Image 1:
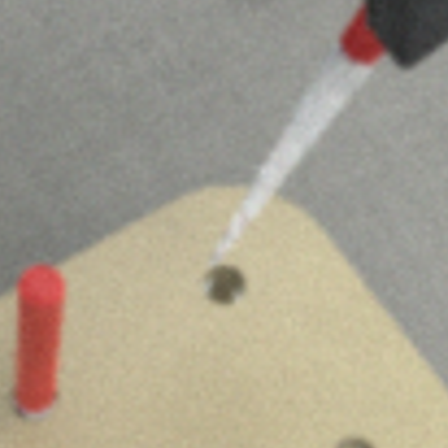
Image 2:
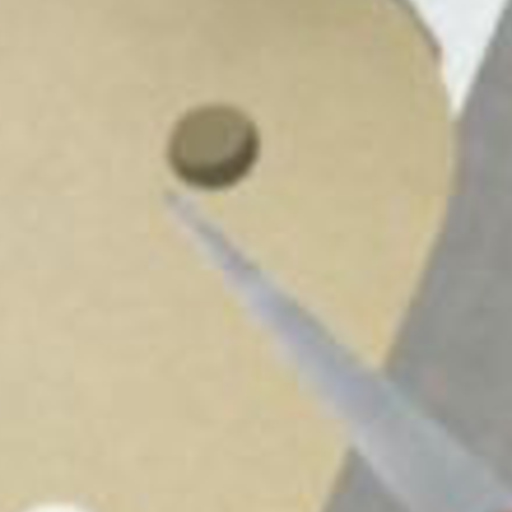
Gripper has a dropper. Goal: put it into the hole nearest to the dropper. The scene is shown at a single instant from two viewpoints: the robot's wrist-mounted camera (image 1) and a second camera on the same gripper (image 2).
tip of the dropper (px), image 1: (212, 263)
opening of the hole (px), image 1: (224, 284)
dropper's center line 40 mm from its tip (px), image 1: (347, 65)
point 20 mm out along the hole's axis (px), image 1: (245, 219)
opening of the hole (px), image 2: (213, 147)
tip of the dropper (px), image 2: (169, 198)
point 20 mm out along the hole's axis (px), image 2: (252, 256)
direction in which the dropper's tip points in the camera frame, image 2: [-0.56, -0.35, 0.75]
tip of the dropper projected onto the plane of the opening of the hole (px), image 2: (150, 133)
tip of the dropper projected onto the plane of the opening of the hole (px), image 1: (200, 302)
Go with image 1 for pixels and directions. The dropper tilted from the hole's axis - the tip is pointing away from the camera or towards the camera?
towards
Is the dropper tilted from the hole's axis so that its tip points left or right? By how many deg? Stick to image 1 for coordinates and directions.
left, 12°
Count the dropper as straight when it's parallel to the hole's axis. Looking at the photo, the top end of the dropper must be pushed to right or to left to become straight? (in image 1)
left
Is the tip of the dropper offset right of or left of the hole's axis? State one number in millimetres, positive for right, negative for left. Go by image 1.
-2
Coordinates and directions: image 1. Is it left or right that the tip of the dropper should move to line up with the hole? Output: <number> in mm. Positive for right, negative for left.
2
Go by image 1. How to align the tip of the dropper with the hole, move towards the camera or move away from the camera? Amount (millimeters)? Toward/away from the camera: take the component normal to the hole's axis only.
away, 4 mm
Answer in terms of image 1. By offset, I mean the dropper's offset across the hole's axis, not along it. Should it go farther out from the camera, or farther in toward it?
Farther out from the camera, 4 mm.
